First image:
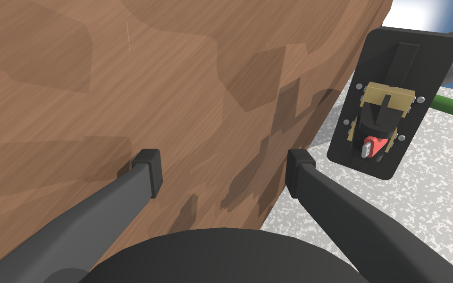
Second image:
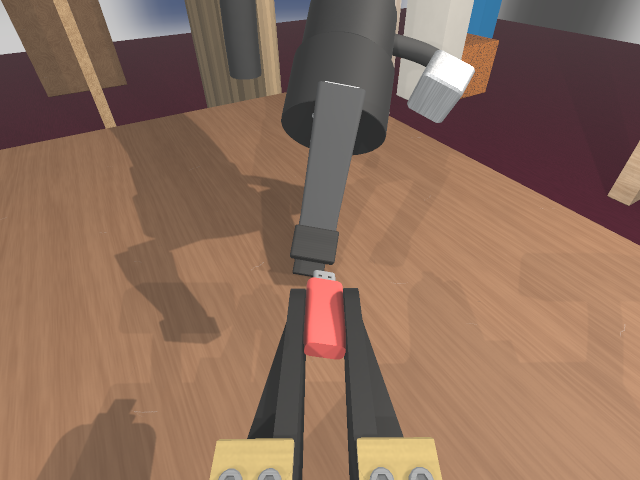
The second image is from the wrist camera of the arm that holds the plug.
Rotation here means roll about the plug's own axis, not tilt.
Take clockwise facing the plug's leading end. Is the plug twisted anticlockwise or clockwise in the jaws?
Anticlockwise
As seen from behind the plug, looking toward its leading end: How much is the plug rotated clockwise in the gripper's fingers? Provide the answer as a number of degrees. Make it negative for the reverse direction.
12
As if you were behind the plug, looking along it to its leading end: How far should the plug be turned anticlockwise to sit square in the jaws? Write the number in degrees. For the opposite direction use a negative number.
12
